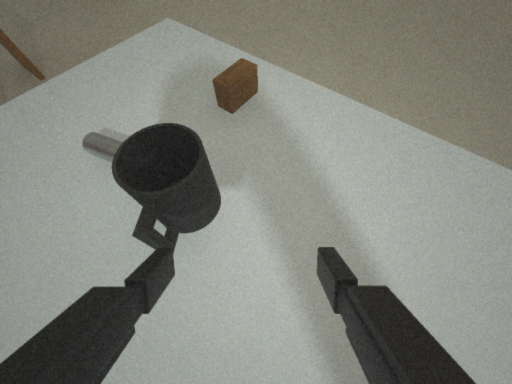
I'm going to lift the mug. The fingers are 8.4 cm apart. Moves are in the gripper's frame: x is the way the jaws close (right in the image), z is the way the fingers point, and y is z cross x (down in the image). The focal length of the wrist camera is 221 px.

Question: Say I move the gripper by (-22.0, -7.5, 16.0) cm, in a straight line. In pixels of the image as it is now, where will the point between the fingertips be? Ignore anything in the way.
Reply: (77, 143)

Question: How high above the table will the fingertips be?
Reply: 2.9 cm

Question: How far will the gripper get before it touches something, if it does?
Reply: About 11.2 cm
